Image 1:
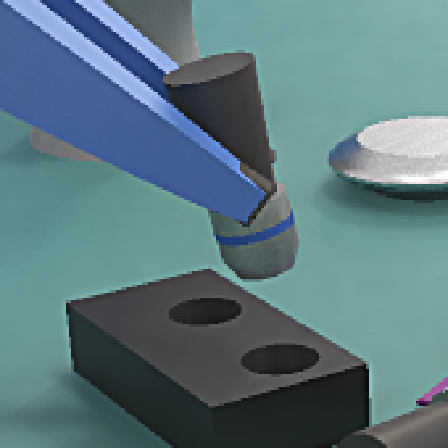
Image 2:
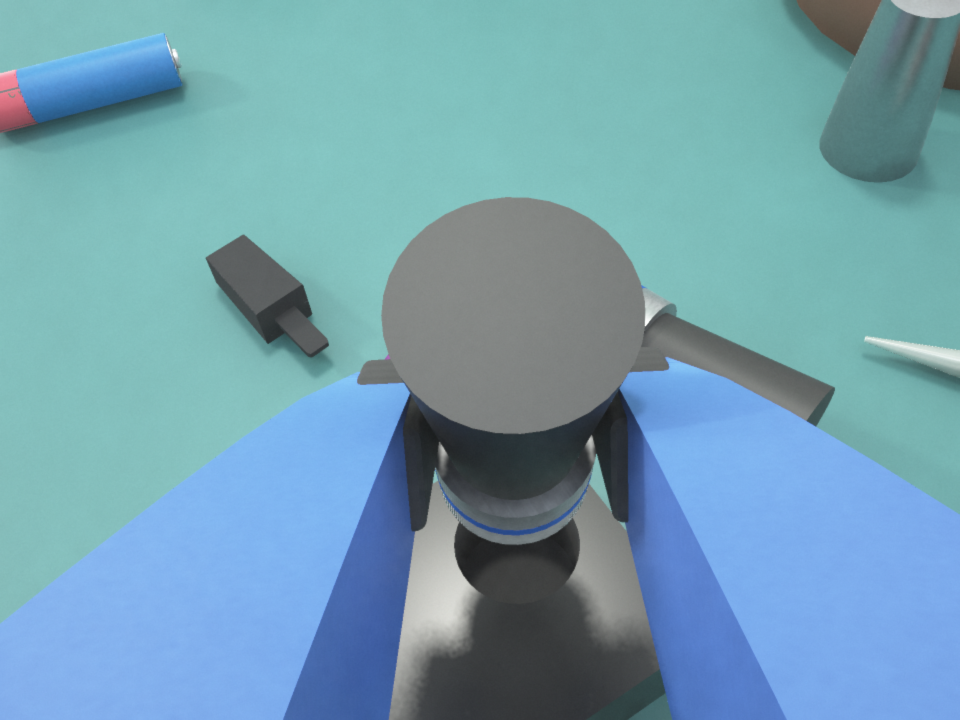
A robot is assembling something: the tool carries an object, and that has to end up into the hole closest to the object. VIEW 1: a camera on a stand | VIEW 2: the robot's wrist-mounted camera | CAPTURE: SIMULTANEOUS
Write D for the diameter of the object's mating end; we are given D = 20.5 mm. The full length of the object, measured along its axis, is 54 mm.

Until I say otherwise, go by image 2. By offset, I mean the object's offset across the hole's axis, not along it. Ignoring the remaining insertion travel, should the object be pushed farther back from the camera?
Yes.
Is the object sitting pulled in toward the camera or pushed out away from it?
Pulled in toward the camera, 1.9 mm.
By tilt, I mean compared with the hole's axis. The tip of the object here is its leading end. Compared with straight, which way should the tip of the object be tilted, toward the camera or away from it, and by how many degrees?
Toward the camera, 12°
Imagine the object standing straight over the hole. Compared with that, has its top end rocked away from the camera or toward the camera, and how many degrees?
Toward the camera, 12 degrees.
